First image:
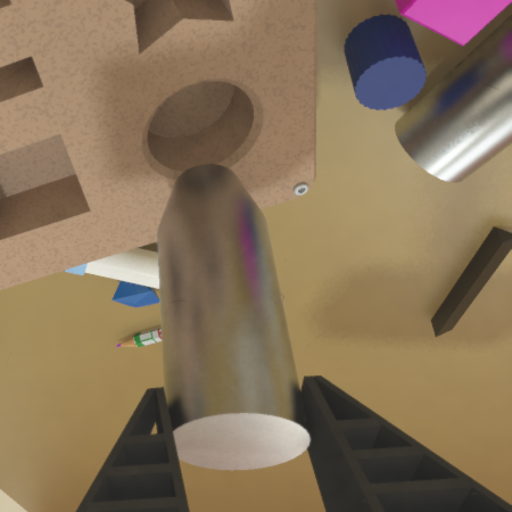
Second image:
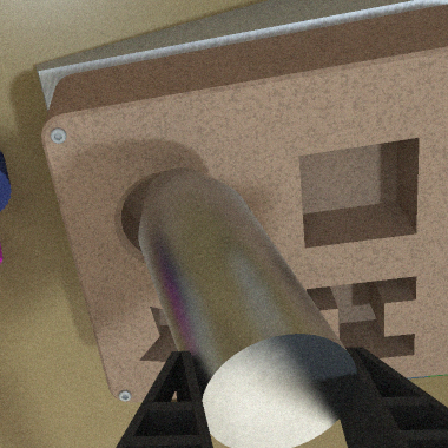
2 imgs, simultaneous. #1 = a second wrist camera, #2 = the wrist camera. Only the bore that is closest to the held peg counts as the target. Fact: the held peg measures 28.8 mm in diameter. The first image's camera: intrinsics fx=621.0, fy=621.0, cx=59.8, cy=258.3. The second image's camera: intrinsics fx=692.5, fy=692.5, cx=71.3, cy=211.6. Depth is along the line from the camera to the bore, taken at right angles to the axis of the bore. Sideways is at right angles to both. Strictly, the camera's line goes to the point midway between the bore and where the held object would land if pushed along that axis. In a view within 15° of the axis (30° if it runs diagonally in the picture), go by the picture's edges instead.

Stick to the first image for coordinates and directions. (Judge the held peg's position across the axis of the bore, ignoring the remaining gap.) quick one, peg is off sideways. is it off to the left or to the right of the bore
to the left
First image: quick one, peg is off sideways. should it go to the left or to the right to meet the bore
to the right
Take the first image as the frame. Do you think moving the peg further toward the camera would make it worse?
No
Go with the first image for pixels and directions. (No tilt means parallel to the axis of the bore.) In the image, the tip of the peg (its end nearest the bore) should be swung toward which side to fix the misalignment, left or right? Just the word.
left
